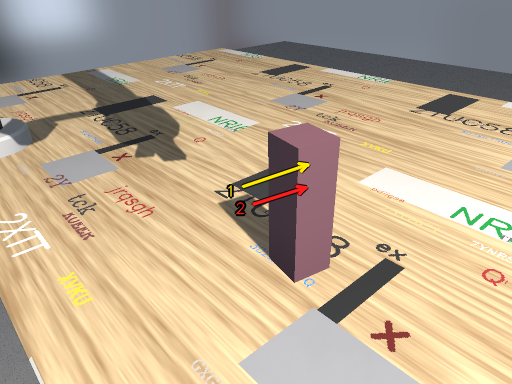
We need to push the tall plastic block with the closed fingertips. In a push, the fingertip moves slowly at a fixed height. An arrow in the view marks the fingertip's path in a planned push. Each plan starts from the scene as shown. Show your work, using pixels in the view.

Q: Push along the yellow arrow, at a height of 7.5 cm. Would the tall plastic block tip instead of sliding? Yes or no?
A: Center of mass: [300, 204]
Path: [243, 186] to [307, 164]
The push is 7.5 cm up, and the edge of the base is 1.6 cm past the center of mass.
Tipping takes table friction over about 0.2, and most tables have more.
Answer: Yes

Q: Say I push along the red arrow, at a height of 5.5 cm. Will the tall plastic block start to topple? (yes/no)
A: Center of mass: [300, 204]
Path: [253, 204] to [305, 187]
The push is 5.5 cm up, and the edge of the base is 1.4 cm past the center of mass.
Tipping takes table friction over about 0.3, and most tables have more.
Answer: yes
